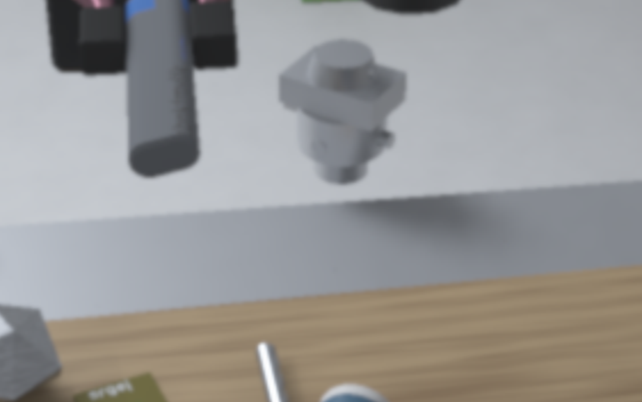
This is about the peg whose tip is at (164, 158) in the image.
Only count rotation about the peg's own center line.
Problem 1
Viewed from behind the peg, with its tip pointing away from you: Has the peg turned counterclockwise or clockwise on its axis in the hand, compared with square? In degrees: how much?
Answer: 12.9° clockwise
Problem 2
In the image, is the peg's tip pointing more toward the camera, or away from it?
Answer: toward
